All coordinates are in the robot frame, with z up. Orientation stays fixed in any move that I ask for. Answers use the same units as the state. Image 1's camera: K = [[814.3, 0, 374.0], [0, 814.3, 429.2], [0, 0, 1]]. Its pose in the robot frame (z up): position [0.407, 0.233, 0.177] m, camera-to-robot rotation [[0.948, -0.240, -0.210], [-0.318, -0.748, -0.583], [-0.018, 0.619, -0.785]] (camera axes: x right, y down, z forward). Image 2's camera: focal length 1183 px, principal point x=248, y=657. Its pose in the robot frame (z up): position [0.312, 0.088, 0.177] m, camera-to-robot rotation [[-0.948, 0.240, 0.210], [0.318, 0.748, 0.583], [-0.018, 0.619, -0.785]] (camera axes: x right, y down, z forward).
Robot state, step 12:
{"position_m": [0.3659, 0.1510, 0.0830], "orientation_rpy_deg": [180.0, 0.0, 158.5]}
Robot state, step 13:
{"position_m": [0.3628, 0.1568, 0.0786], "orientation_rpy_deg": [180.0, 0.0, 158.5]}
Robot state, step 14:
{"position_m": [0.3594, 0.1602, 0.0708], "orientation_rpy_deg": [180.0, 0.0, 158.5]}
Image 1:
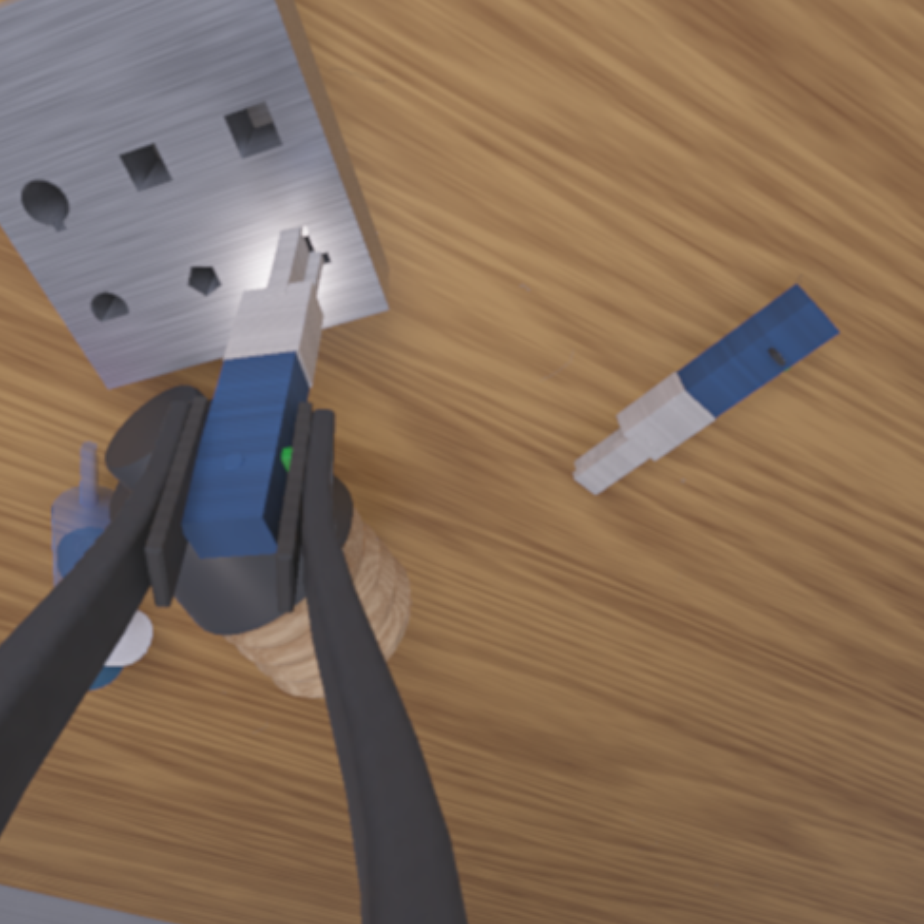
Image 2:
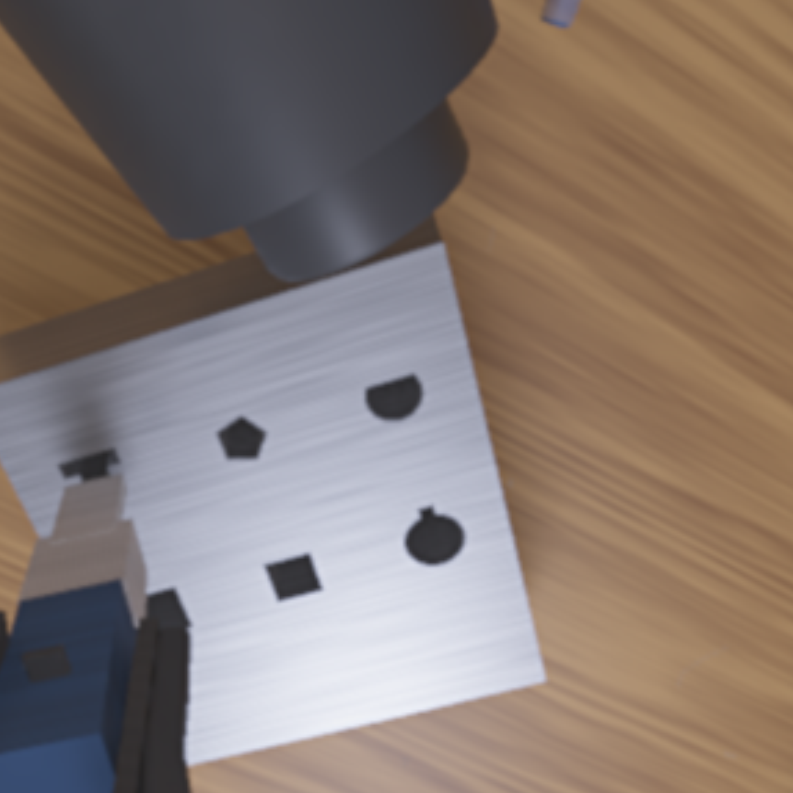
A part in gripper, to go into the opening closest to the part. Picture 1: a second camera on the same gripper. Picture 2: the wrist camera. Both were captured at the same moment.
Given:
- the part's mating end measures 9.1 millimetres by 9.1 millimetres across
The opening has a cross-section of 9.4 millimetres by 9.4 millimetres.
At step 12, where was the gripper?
[0.3659, 0.1510, 0.0830]
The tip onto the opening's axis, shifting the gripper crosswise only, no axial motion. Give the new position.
[0.3595, 0.1577, 0.0708]
